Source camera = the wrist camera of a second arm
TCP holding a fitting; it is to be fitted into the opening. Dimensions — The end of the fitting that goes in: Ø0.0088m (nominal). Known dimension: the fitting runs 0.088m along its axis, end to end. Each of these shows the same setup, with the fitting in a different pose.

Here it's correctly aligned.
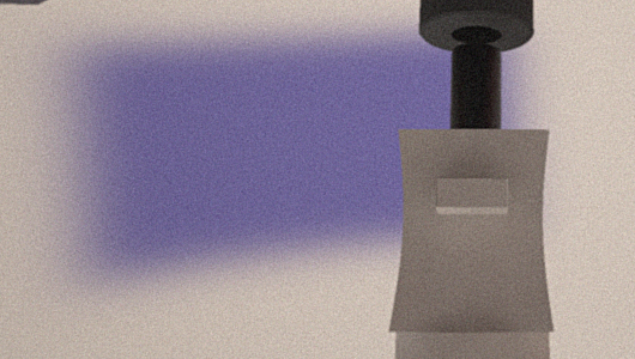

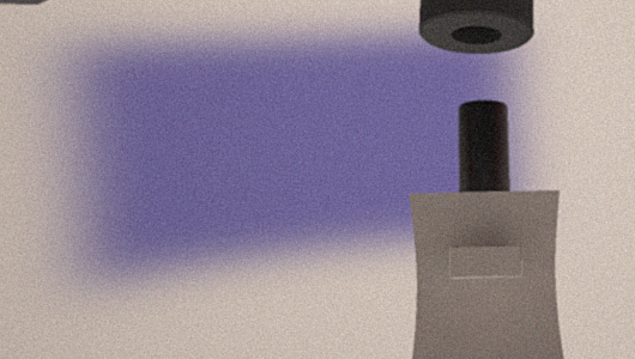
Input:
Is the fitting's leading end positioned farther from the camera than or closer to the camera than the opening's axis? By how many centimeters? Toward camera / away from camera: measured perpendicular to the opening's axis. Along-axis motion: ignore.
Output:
0.33 cm farther

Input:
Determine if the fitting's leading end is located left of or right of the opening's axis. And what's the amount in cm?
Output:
0.13 cm right

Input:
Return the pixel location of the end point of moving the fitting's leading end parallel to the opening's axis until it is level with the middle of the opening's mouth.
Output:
[483, 41]

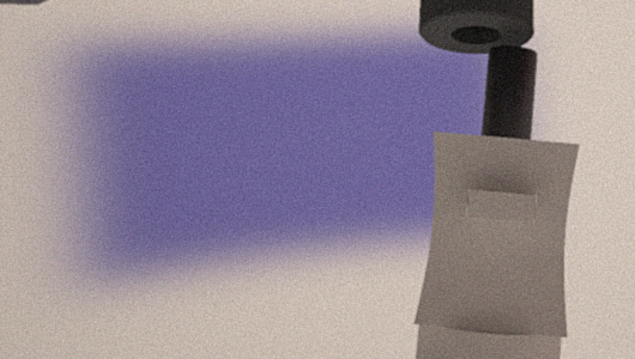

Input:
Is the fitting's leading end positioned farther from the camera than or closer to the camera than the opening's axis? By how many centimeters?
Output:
0.14 cm farther

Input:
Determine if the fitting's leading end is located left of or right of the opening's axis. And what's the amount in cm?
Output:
0.66 cm right

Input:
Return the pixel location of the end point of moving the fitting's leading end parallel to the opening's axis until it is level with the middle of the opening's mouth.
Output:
[513, 38]

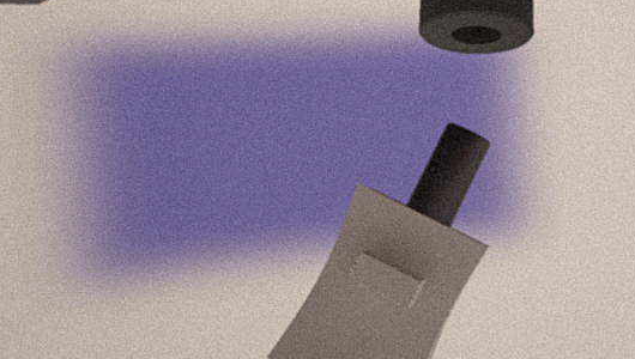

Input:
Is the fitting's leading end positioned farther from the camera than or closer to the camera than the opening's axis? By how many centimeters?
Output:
0.70 cm farther

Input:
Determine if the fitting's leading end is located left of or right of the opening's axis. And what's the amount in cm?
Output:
0.10 cm left

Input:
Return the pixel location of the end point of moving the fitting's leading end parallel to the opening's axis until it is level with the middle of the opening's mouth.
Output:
[470, 48]

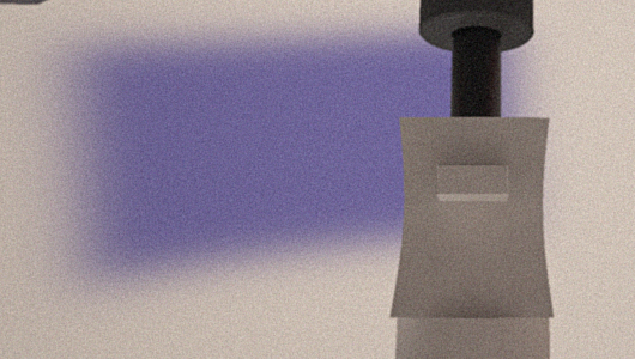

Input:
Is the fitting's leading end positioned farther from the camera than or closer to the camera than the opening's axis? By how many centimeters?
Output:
0.00 cm

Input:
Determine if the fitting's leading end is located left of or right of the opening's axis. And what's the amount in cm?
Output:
0.01 cm right

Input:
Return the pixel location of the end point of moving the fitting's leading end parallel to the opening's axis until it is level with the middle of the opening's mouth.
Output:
[476, 35]

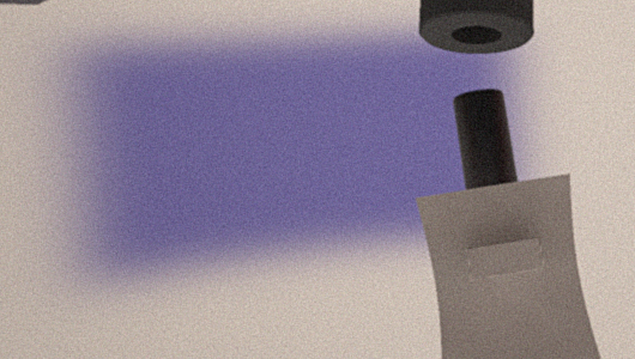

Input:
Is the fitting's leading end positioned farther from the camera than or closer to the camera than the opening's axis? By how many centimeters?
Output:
0.17 cm closer

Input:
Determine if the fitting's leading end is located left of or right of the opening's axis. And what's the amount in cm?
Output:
0.04 cm right

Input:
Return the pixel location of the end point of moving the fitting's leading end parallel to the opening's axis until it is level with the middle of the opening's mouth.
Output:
[478, 31]

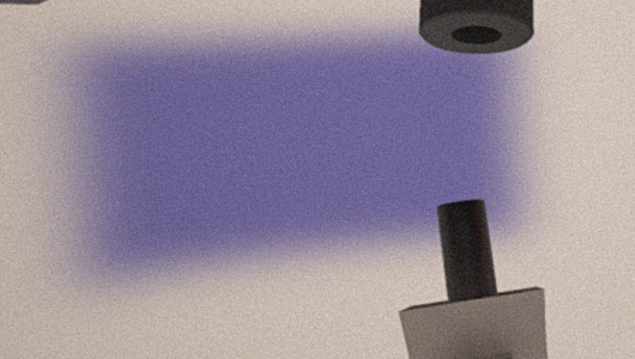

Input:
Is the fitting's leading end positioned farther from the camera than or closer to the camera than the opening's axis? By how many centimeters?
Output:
1.06 cm farther

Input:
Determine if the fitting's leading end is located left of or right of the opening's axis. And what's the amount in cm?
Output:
0.24 cm left

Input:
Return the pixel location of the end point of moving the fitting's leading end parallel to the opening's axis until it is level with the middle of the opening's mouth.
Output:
[463, 55]

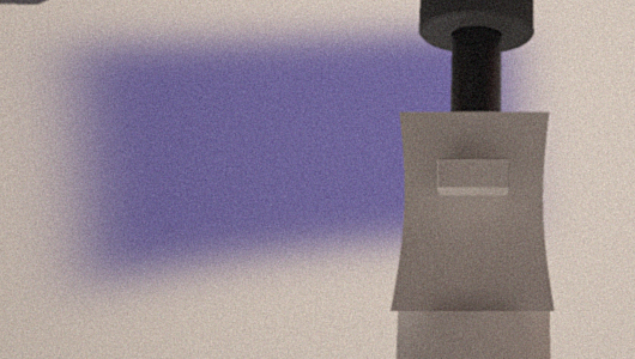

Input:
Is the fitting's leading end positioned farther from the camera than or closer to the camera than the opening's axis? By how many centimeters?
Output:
0.00 cm

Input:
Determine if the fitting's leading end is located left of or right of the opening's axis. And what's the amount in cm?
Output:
0.00 cm

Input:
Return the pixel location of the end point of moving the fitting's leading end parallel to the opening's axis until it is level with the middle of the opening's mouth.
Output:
[476, 35]
